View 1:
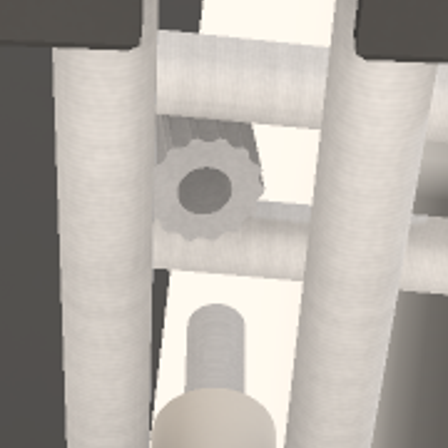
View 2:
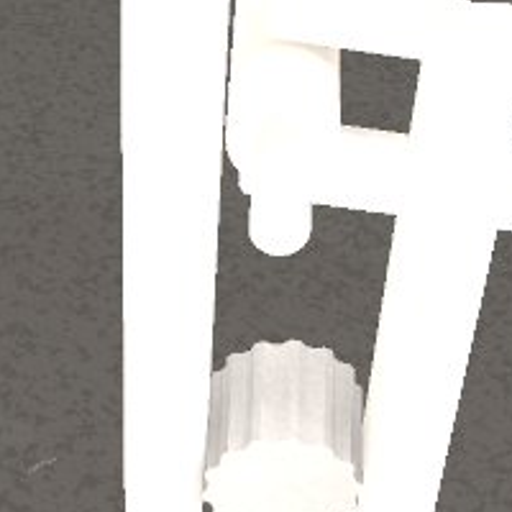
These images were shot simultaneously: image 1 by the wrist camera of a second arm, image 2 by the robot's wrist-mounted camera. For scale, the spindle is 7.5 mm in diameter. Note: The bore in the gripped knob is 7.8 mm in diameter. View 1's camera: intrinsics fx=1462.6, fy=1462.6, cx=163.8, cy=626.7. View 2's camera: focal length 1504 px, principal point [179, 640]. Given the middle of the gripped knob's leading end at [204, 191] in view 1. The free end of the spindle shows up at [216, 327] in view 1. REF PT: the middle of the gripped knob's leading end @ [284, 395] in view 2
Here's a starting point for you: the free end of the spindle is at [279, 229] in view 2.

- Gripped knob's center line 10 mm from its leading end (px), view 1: [197, 150]
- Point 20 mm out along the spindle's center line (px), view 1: [218, 235]
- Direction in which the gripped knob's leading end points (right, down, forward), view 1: [0.09, 0.78, -0.62]
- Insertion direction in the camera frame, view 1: [-0.04, 0.77, -0.64]
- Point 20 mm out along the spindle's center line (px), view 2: [276, 331]
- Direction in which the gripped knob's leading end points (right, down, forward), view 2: [0.06, -0.83, 0.55]
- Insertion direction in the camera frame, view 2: [0.06, -0.76, 0.65]
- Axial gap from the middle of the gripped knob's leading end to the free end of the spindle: 28 mm
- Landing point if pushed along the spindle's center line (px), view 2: [288, 245]
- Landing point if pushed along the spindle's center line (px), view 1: [200, 317]
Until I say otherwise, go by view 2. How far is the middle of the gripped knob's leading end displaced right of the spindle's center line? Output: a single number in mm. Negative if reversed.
+1
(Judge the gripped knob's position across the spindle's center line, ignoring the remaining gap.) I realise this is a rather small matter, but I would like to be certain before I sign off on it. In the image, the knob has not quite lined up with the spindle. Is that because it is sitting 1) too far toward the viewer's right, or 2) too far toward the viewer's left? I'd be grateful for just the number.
1
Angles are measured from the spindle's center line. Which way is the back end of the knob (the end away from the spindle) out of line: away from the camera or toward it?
Away from the camera
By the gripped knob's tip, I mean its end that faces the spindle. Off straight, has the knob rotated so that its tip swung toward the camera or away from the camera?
Toward the camera
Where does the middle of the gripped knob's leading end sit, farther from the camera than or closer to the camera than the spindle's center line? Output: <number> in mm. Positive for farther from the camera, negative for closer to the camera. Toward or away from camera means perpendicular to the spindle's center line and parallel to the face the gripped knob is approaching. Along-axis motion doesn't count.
+2
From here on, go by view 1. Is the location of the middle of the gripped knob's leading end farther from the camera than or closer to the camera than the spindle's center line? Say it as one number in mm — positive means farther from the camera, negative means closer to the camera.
-1
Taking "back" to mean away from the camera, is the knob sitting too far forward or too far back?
too far forward
